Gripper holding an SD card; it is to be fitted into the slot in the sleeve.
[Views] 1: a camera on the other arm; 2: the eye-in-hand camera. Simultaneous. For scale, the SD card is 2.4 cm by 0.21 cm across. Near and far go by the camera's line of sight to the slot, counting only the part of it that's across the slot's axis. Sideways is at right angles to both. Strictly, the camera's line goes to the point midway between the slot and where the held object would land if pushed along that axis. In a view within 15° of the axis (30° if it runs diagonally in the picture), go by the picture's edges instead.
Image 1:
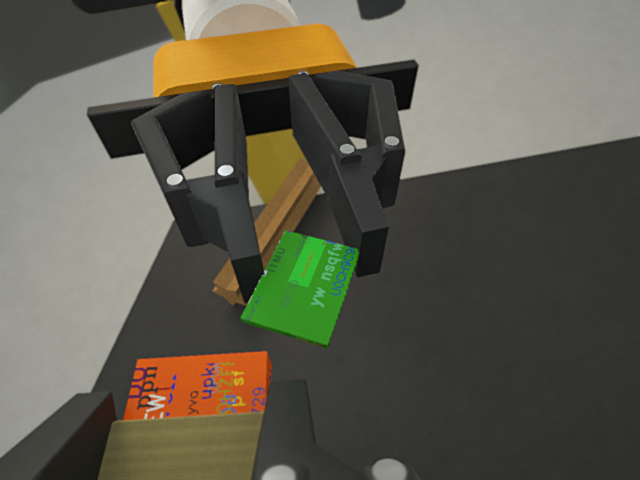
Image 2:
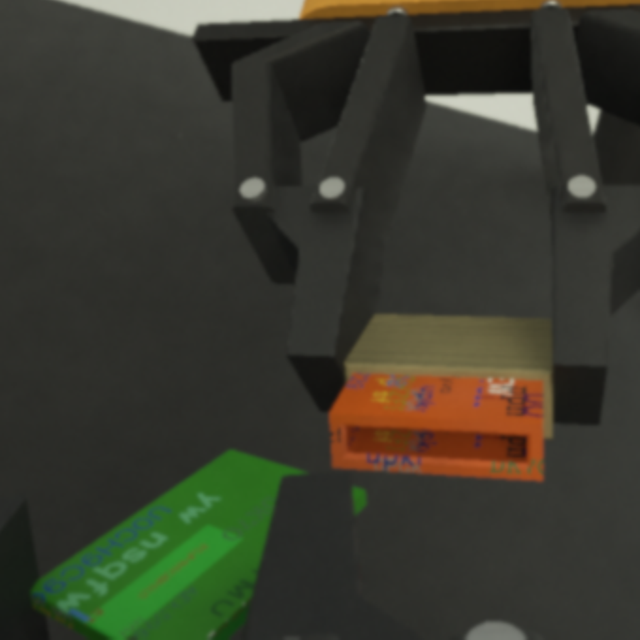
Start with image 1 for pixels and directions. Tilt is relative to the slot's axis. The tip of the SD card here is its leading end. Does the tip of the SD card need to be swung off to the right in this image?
Yes.

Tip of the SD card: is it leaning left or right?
Left.

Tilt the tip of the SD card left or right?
Right

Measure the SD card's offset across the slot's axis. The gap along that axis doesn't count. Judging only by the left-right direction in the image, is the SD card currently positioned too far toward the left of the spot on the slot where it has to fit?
No
